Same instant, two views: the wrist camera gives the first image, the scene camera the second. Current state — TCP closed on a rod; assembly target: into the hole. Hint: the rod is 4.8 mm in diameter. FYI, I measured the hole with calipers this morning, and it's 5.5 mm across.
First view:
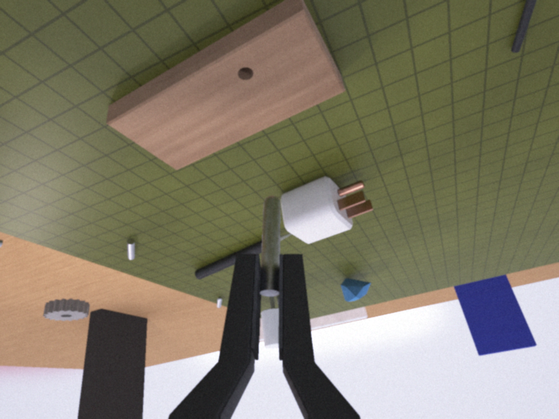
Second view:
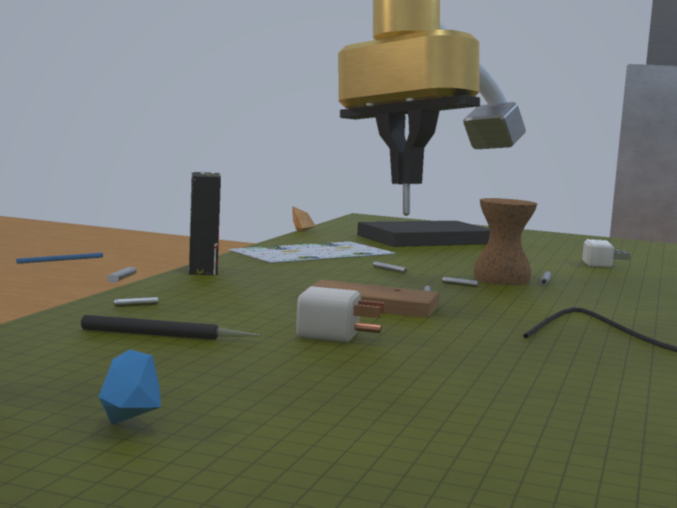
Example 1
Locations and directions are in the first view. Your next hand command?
Tilt the rod's rear end 8° to the right and 4° further from the camera, pivoting on its tip. Shift the rod 3.4 mm to the left. Then push it straight in.
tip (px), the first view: x=272, y=197
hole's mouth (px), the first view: x=245, y=73
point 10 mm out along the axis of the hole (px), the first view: x=248, y=94
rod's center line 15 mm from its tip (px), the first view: x=270, y=244
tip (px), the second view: x=406, y=215
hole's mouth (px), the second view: x=397, y=290
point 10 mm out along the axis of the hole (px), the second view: x=398, y=275
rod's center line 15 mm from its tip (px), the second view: x=406, y=193
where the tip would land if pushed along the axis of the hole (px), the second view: x=401, y=291
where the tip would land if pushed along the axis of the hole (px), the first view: x=255, y=72
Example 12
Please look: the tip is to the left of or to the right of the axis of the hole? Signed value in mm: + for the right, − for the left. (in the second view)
2.8
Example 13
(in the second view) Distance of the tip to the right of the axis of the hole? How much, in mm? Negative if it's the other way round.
2.8
